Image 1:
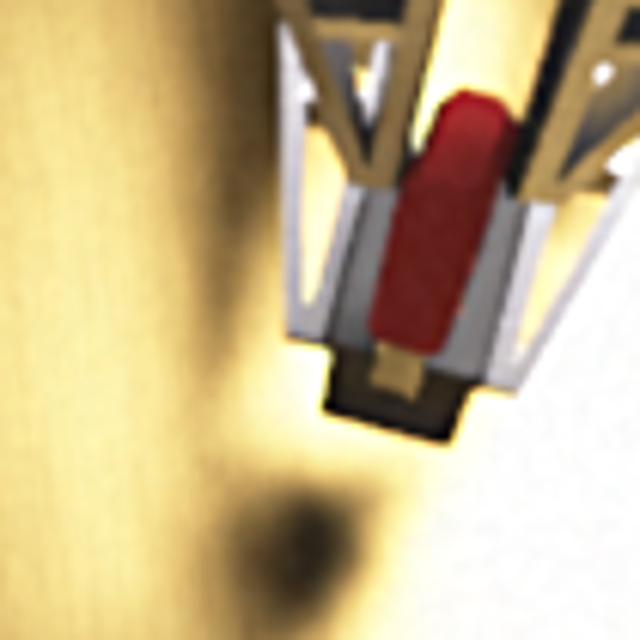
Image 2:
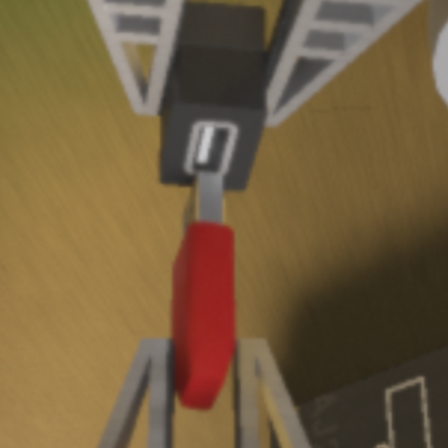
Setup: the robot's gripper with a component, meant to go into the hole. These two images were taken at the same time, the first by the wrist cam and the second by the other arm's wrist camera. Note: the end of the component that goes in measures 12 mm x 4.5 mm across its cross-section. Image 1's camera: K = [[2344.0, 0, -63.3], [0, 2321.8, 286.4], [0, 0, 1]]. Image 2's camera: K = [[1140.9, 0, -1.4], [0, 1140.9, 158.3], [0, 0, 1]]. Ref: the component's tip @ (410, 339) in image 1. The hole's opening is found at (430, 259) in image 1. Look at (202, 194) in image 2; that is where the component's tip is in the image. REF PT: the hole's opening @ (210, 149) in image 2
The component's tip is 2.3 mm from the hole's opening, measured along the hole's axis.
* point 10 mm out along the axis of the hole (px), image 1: (441, 219)
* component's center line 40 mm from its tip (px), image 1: (464, 136)
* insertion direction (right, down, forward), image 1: [0.09, 0.38, 0.92]
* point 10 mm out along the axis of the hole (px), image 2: (209, 197)
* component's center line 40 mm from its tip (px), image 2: (201, 393)
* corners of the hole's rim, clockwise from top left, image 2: (200, 125), (231, 127), (219, 172), (190, 169)
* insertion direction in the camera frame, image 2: [0.12, -0.80, 0.59]
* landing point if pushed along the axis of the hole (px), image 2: (202, 183)
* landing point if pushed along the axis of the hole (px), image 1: (408, 347)
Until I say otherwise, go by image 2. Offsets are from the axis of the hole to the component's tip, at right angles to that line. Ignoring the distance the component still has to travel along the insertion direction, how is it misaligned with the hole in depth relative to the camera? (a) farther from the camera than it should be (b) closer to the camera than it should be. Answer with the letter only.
a
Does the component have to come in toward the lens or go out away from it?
in
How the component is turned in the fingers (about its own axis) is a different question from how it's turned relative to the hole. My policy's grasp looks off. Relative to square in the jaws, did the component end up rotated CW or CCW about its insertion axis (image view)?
CW
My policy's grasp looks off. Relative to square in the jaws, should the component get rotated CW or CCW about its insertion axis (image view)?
CCW
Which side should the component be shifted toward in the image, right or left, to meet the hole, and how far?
Right, 1 mm
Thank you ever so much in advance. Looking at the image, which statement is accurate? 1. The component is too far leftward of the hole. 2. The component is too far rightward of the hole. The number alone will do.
1
